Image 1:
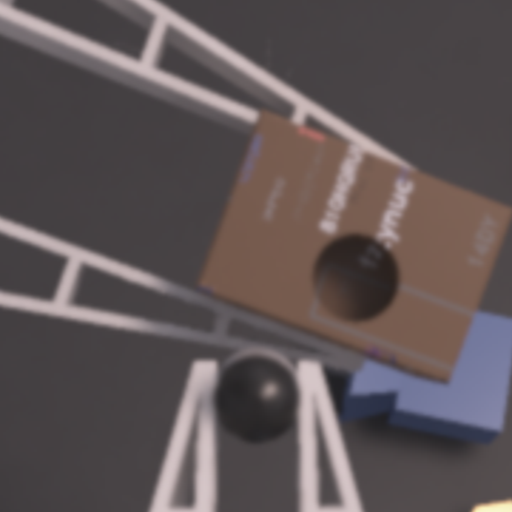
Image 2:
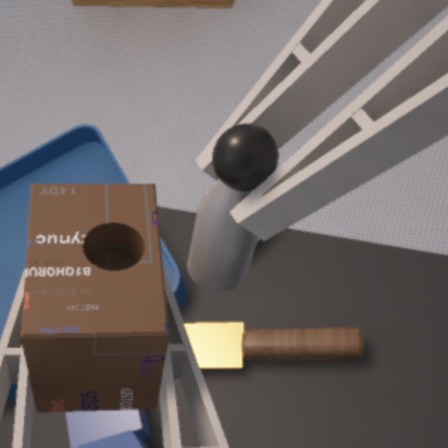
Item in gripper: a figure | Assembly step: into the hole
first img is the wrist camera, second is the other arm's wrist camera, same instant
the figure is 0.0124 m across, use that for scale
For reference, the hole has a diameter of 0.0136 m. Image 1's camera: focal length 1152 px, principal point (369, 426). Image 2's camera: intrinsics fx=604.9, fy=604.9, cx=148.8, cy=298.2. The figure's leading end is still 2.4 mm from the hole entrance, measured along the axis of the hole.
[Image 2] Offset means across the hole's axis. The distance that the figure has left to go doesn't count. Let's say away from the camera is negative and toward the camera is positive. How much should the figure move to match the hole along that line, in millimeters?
-4.4 mm
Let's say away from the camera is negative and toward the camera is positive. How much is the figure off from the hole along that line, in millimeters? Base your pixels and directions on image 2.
+4.4 mm
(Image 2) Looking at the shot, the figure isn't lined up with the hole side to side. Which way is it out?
Right
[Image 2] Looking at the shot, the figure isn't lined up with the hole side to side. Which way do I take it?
Left
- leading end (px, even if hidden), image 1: (257, 388)
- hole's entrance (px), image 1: (356, 278)
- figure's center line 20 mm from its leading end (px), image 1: (257, 395)
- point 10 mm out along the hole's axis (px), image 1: (362, 274)
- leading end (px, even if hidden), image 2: (216, 269)
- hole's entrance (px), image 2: (113, 246)
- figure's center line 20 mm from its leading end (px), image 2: (233, 202)
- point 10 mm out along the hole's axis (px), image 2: (114, 214)
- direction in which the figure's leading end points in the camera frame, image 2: [-0.06, 0.57, 0.82]
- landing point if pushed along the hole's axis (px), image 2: (214, 275)
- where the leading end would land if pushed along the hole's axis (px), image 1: (257, 388)
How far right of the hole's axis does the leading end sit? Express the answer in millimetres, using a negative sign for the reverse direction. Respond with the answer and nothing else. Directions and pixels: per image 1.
-15.3
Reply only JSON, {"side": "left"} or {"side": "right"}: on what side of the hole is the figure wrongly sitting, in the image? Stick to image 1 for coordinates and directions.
{"side": "left"}
